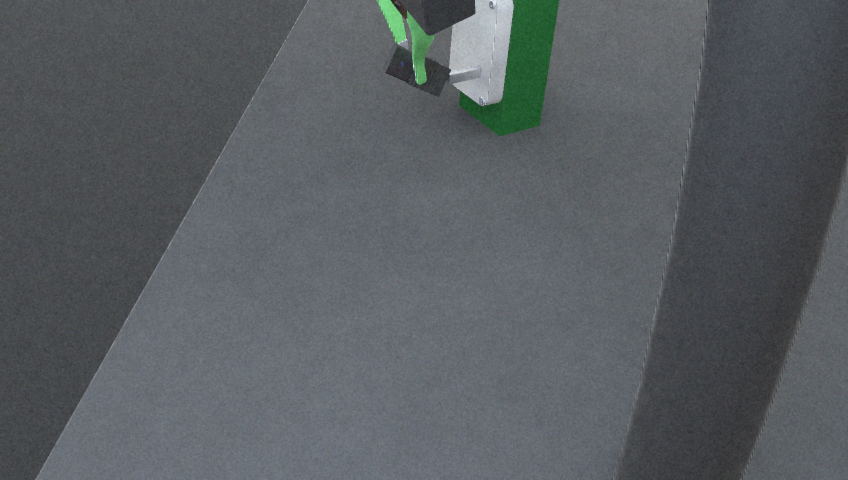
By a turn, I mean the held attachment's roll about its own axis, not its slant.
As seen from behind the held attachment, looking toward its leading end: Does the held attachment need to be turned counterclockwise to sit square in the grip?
no

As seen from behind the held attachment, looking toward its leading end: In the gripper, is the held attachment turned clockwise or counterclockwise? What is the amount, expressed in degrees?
counterclockwise, 20 degrees

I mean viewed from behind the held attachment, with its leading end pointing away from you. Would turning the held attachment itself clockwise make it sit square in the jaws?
yes
